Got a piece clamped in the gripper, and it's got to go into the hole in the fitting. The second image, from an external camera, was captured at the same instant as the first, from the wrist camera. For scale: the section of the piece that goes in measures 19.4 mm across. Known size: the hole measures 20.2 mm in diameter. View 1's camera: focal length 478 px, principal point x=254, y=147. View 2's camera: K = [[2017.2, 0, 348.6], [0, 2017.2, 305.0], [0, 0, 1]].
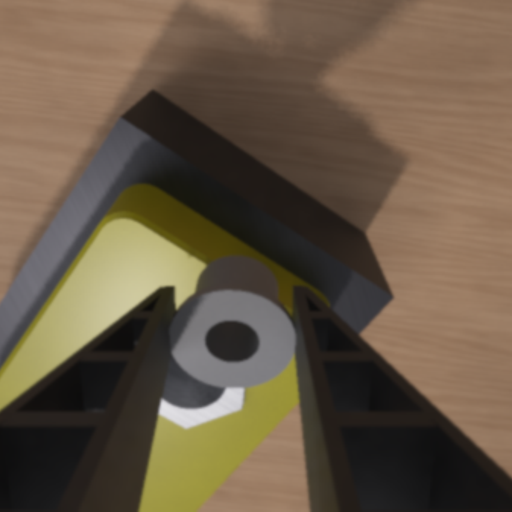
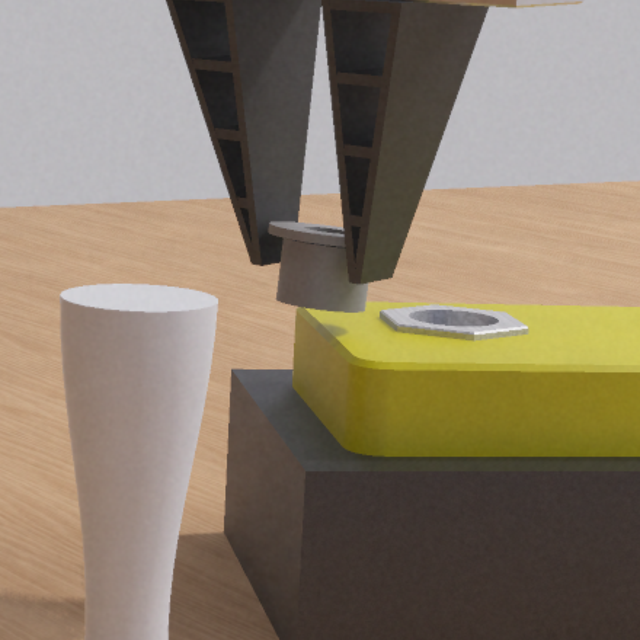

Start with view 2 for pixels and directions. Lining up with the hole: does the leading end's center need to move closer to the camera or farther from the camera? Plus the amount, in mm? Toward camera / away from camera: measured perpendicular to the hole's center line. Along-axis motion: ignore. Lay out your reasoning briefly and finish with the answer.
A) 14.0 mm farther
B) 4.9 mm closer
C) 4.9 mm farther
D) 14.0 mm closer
View 2: leading end at x=320, y=304, hole at x=453, y=318
View 1: leading end at x=237, y=290, hole at x=189, y=379
Let g be the gap along the axis, d the offset away from view 2's camera, and s the offset to the right in view 2
s ≈ -29.2 mm
In view 2 it looks 1.0 mm out along the axis: 0.98 g + 0.17 d + 0.01 s = 1.0
In view 1 it looks 7.2 mm across the axis (right is positive): 0.78 d - 0.62 s = 7.2
Solving: g = 3.7 mm, d = -14.0 mm
=> A
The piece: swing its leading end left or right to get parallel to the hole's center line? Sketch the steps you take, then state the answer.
Leading end at x=320, y=304
10 mm back along its center line: x=326, y=258
If it were straight, that would be at x=323, y=258
The difference has a component of 3.2 px right
At about 4.66 px/mm, that's 3.2 / 4.66 = 0.7 mm
Its tail end leans asin(0.7 / 10) = 4° that way, so its leading end points left
=> Right
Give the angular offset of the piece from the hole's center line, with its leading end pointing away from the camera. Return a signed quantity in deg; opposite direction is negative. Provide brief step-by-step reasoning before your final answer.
Leading end at x=320, y=304
10 mm back along its center line: x=326, y=258
If it were straight, that would be at x=323, y=258
The difference has a component of 0.4 px farther from the camera
At about 0.71 px/mm, that's 0.4 / 0.71 = 0.6 mm
Its tail end leans asin(0.6 / 10) = 3° that way, so its leading end points closer to the camera
=> -3
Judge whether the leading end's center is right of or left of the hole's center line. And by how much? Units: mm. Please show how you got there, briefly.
Leading end at x=320, y=304, hole at x=453, y=318
Gap along the axis ≈ 3.6 mm
Pushed straight in, it lands at x=319, y=321
Its miss has a component of 133.5 px left
Scale that way ≈ 4.57 px/mm
Offset = 133.5 / 4.57 = 29.2 mm
=> Left, 29.2 mm
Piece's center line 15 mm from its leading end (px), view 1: x=232, y=337
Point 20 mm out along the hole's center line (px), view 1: x=176, y=447
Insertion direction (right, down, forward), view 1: [0.01, -0.30, 0.95]
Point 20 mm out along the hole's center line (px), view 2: x=459, y=228
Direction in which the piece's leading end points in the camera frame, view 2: [-0.13, 0.98, 0.12]
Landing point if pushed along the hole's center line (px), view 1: x=237, y=281
